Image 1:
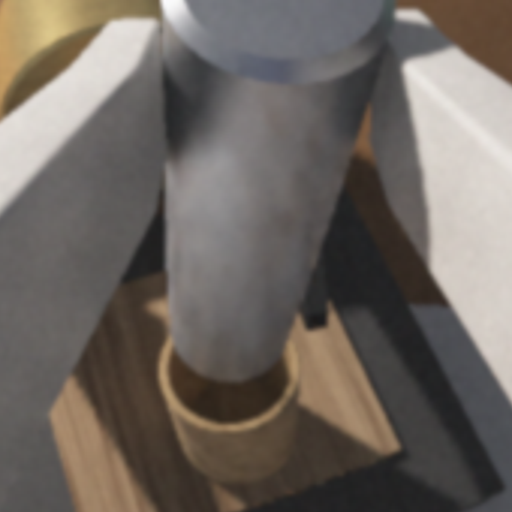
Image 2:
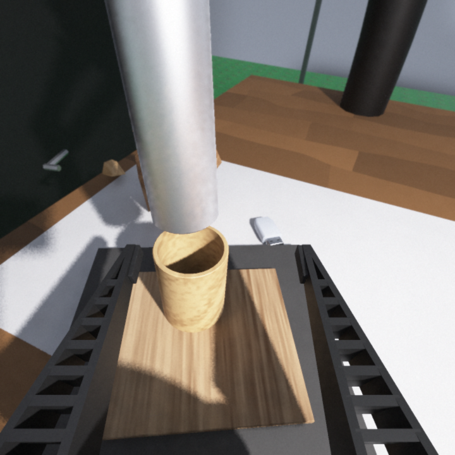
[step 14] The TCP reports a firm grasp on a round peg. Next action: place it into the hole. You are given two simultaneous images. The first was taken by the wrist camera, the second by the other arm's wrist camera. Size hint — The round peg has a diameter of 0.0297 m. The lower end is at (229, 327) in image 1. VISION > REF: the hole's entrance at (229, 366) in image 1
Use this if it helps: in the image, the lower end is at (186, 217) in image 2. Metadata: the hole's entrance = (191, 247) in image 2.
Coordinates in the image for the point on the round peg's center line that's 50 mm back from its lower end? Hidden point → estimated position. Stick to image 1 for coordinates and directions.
(242, 239)
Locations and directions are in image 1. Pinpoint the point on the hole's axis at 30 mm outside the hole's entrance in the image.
(223, 317)
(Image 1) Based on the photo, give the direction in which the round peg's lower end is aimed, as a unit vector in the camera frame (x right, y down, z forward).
[-0.07, 0.60, 0.80]
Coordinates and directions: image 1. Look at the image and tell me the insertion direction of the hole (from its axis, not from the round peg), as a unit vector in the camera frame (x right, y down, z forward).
[0.04, 0.68, 0.74]
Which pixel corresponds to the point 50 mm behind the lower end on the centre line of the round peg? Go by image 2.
(170, 97)
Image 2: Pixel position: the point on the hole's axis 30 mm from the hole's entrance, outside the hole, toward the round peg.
(188, 200)
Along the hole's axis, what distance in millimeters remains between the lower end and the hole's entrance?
21 mm
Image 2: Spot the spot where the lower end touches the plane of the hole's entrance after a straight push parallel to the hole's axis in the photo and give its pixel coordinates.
(188, 248)
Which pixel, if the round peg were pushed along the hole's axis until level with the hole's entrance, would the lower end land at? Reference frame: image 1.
(233, 361)
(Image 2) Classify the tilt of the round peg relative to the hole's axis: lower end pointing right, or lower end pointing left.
right
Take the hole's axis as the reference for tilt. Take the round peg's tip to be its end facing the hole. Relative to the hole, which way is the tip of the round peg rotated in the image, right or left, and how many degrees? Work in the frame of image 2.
Right, 3 degrees
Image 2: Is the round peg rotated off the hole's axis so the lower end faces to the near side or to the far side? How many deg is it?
near side, 8°
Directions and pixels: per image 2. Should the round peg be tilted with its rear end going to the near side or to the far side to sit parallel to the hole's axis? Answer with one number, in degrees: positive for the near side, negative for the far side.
+8
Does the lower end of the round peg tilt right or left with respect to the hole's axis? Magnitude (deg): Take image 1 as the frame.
left, 5°
